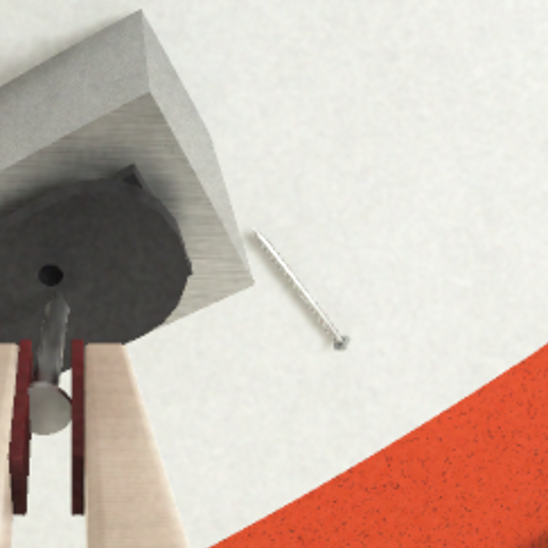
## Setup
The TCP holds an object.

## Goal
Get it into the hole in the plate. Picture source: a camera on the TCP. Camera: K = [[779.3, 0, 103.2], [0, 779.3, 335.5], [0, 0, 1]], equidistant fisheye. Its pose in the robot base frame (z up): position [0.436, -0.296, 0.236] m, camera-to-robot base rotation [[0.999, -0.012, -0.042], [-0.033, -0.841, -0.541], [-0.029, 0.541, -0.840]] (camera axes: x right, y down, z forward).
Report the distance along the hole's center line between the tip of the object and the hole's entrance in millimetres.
0.1 mm
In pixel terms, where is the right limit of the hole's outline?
(62, 277)
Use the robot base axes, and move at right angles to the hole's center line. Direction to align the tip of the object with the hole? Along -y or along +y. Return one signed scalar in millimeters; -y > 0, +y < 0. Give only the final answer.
-3.0
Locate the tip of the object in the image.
(59, 292)
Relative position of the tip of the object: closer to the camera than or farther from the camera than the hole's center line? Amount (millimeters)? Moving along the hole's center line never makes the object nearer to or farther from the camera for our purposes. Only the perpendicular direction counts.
farther, 2.7 mm
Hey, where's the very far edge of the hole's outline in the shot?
(48, 286)
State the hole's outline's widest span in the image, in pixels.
25 px
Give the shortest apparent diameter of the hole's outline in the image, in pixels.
22 px
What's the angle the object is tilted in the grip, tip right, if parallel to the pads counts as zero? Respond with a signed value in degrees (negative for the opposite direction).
+3
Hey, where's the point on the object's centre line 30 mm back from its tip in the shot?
(41, 409)
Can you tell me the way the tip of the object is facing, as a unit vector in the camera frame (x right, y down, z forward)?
[0.03, -0.54, 0.84]
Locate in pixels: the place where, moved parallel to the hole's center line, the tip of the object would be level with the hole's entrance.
(59, 292)
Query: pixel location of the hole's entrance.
(50, 275)
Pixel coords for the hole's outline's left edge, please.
(38, 273)
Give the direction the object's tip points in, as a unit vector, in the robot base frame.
[0.00, 0.00, -1.00]
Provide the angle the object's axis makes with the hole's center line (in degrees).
0°
